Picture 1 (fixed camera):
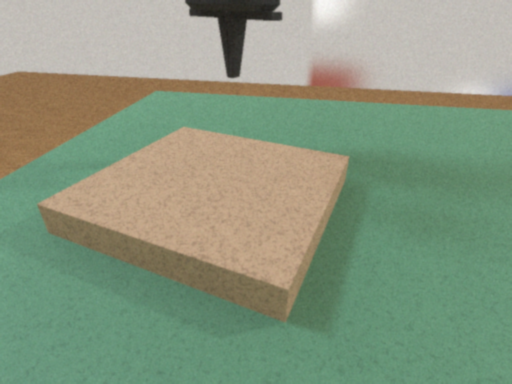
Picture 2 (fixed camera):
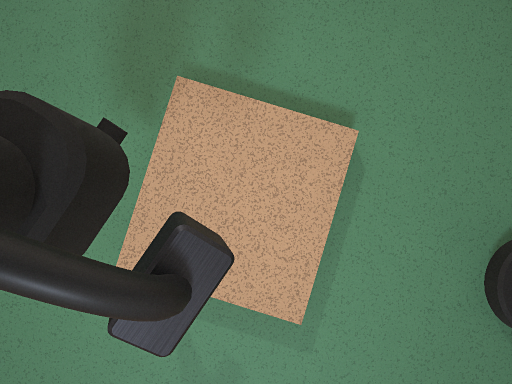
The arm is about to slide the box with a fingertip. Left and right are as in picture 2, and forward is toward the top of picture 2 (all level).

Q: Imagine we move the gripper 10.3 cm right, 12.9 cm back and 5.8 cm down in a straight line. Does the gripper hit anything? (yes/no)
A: no
